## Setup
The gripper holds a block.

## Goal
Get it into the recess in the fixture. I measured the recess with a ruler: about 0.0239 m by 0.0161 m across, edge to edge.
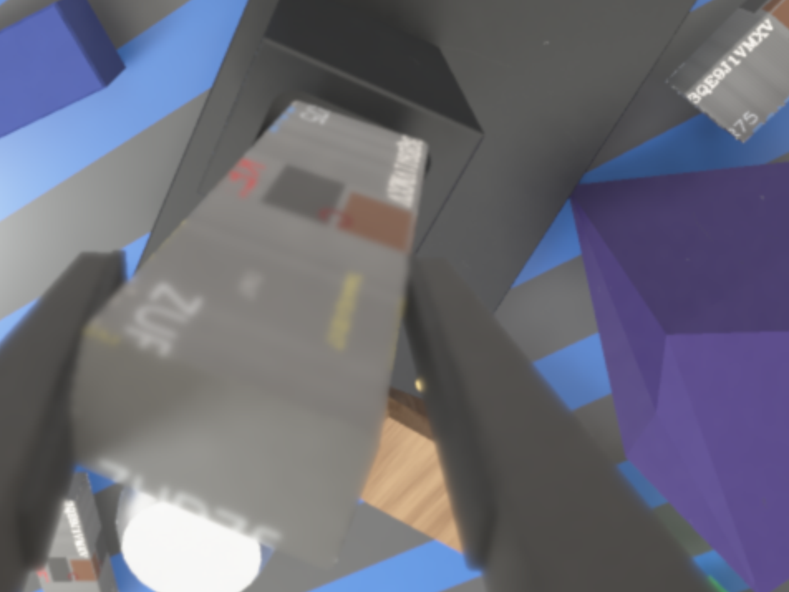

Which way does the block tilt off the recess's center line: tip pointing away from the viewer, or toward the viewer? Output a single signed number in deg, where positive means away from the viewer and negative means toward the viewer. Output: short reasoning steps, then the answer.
Tip at [349, 157]
50 mm back along its center line: [232, 401]
If it were straight, that would be at [359, 461]
The difference has a component of 47.9 px toward the viewer
At about 12.08 px/mm, that's 47.9 / 12.08 = 4.0 mm
Its tail end leans asin(4.0 / 50) = 5° that way, so its tip points away from the viewer
So: 5

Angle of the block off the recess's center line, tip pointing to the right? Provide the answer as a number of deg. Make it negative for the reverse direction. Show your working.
Tip at [349, 157]
50 mm back along its center line: [232, 401]
If it were straight, that would be at [359, 461]
The difference has a component of 125.4 px to the left
At about 15.22 px/mm, that's 125.4 / 15.22 = 8.2 mm
Its tail end leans asin(8.2 / 50) = 9° that way, so its tip points to the right
So: 9

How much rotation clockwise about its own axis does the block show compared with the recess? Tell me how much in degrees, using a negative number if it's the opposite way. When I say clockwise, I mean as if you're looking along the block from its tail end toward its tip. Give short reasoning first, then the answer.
Across its tip, its midline runs from [283, 135] to [416, 180]
Matched to the recess, that would run from [287, 126] to [412, 189]
So it's rolled about 9° anticlockwise
So: -9

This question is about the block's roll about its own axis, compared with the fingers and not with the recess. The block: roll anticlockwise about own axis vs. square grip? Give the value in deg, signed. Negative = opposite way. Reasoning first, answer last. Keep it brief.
Across its tip, its midline runs from [283, 135] to [416, 180]
Square in the fingers, that would run from [281, 150] to [419, 165]
So it's rolled about 13° clockwise
So: -13

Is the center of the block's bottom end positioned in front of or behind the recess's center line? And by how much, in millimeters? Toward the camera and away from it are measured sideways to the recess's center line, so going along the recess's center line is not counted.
3.5 mm in front

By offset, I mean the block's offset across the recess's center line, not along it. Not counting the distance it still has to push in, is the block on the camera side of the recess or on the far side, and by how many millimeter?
On the camera side, 3.5 mm.

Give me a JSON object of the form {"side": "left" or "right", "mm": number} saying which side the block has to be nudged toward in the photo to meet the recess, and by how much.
{"side": "left", "mm": 1.7}

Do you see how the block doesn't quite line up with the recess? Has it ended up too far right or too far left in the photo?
It's ended up too far right.

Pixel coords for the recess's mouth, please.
[336, 165]

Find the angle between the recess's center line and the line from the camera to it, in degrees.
24

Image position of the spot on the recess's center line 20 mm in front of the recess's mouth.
[335, 237]

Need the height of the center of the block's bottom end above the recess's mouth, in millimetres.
5.3

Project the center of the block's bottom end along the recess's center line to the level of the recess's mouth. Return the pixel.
[348, 142]

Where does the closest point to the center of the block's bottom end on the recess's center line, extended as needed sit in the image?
[336, 181]
